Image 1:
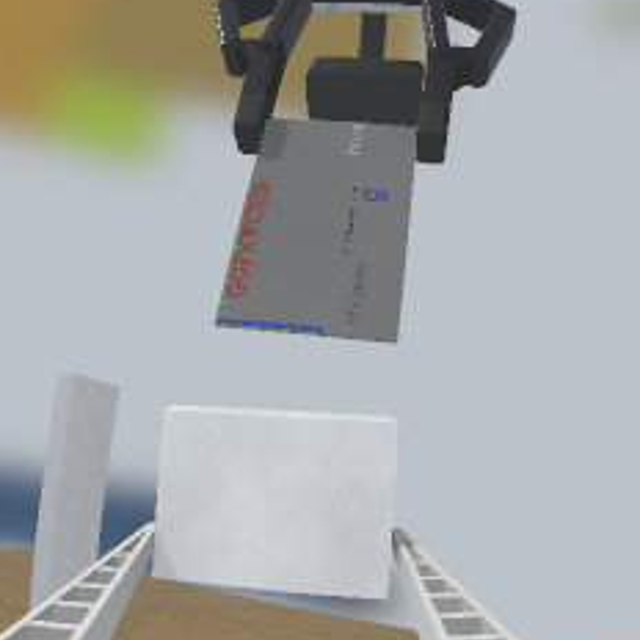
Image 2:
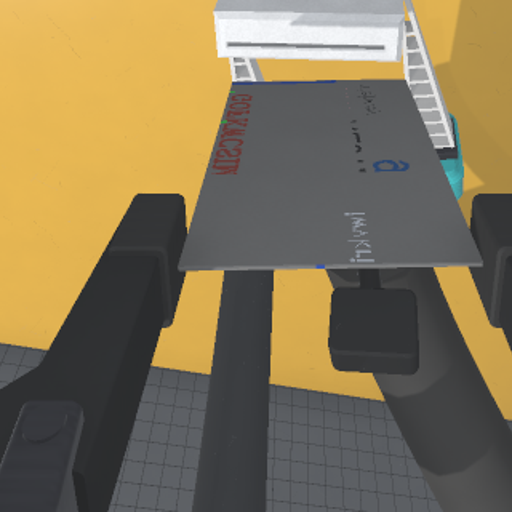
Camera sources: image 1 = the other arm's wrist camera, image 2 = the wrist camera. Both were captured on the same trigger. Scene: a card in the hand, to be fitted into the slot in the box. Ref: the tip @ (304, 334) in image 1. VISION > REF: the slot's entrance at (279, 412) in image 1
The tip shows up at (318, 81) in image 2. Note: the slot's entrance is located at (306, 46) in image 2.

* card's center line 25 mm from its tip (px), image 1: (316, 261)
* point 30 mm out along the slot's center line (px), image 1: (287, 309)
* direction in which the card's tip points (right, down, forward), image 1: [-0.14, 0.93, -0.35]
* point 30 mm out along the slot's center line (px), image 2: (301, 98)
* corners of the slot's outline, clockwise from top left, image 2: (230, 43), (382, 46), (382, 50), (230, 47)
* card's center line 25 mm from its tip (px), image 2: (321, 116)
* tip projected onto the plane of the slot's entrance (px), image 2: (320, 42)
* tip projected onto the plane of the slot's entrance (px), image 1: (298, 414)
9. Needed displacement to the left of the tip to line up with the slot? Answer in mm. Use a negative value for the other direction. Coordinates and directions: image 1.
+5.4
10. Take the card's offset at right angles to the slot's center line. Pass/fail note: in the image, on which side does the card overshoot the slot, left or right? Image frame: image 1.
Right
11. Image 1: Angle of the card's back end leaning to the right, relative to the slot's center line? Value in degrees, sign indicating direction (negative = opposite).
+5
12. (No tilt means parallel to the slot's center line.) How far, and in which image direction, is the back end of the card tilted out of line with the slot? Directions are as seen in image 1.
5° to the right
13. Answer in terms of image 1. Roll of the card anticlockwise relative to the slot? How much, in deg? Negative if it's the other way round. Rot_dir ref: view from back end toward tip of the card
+1
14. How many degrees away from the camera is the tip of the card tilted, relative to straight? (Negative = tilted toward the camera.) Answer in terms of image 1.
-12°
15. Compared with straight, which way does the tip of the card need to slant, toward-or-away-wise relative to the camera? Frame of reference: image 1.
Away from the camera
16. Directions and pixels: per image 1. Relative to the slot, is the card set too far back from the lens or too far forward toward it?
Too far back from the lens, 1.0 mm.
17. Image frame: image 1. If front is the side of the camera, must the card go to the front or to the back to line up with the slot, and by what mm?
To the front, 1.0 mm.
